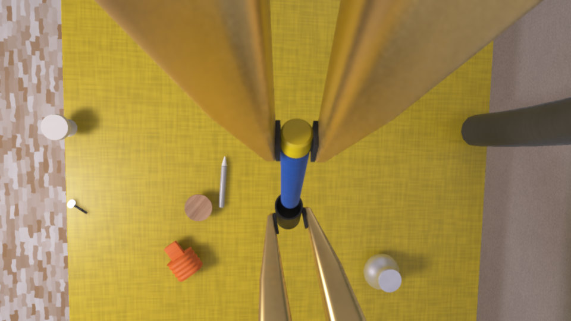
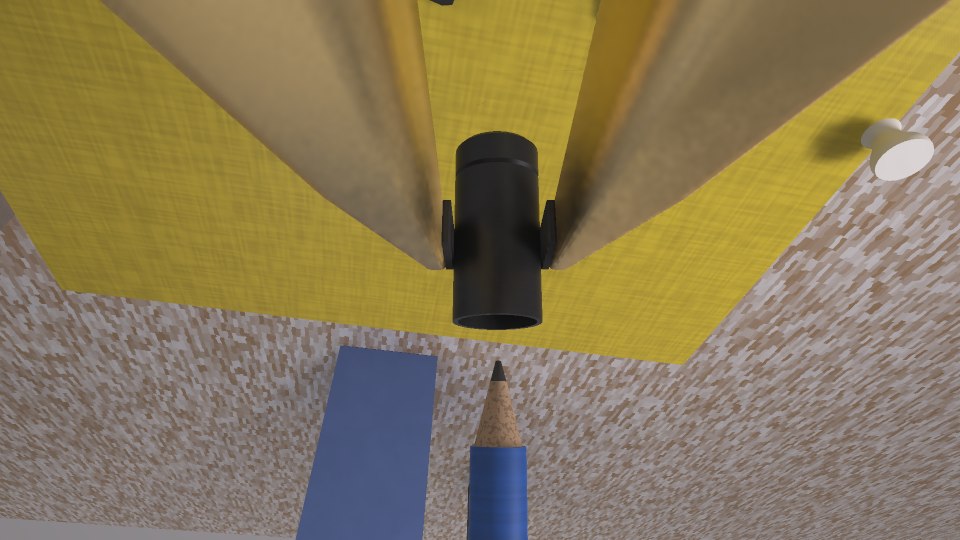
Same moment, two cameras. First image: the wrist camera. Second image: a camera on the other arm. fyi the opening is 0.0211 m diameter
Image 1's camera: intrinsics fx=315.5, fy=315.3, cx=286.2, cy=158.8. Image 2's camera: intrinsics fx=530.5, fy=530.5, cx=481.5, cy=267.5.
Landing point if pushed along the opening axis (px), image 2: (498, 320)
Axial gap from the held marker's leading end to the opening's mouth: 10 mm
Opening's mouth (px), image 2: (497, 322)

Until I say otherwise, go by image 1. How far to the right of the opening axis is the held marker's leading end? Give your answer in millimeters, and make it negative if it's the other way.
0
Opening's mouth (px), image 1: (288, 205)
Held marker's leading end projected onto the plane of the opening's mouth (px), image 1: (289, 208)
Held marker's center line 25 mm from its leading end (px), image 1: (290, 197)
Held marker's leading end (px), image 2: (498, 360)
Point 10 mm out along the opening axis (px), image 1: (289, 202)
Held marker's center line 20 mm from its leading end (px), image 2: (498, 443)

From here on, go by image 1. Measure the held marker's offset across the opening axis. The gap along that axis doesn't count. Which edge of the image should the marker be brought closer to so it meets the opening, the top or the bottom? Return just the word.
top
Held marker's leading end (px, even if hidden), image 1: (289, 205)

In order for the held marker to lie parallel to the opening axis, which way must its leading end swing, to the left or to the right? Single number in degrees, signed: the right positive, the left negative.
0
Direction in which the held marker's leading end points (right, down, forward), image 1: [-0.02, 0.37, 0.93]
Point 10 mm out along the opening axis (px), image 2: (497, 360)
